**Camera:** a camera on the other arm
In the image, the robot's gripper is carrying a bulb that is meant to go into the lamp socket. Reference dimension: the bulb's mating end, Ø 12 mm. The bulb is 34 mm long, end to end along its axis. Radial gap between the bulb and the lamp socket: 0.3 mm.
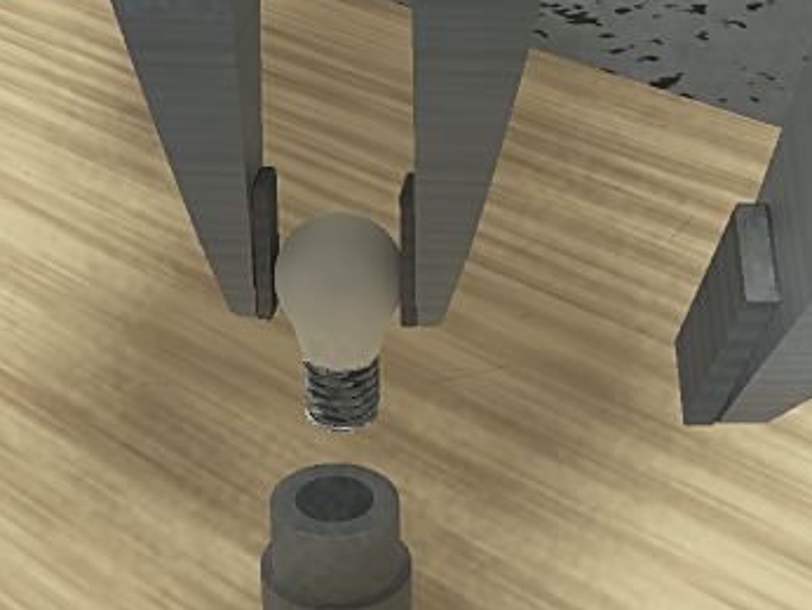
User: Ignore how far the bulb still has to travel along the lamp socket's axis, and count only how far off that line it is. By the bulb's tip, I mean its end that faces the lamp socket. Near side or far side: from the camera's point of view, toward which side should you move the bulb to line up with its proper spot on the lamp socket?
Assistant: Near side

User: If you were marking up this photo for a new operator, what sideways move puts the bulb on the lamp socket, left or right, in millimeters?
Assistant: Left, 1.6 mm

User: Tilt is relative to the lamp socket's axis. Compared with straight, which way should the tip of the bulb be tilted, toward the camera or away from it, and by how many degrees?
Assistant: Toward the camera, 2°

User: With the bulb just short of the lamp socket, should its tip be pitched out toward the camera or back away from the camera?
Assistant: Out toward the camera
